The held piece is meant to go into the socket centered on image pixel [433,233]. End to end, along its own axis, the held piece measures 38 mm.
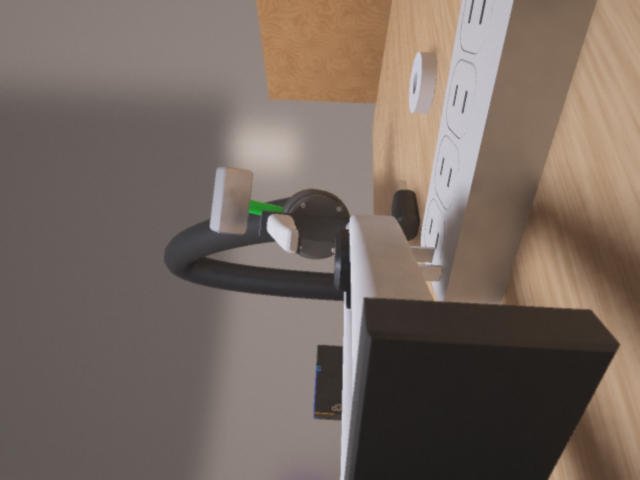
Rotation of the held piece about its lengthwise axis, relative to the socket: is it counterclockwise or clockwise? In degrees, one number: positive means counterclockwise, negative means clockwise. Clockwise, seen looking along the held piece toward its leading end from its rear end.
0
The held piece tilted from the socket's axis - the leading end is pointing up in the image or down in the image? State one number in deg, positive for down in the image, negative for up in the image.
0
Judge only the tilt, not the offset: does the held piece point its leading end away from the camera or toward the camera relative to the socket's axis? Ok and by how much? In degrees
0 deg
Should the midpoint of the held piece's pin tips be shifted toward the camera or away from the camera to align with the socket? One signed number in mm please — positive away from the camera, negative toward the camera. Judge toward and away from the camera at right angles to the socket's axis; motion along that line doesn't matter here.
20.3
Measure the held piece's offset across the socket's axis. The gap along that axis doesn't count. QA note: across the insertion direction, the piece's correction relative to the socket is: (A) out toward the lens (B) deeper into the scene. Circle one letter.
B
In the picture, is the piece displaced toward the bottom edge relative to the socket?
Yes
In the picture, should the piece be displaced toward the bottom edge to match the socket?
No
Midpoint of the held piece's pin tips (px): [437, 263]
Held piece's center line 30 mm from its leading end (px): [357, 259]
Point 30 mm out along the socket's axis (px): [363, 229]
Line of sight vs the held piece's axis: 75 deg
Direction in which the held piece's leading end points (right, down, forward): [1.00, 0.05, -0.02]
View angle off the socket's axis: 76 deg
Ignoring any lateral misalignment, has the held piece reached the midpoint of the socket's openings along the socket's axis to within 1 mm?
No
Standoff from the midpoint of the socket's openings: 3.4 mm
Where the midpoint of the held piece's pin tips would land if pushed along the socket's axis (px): [446, 264]
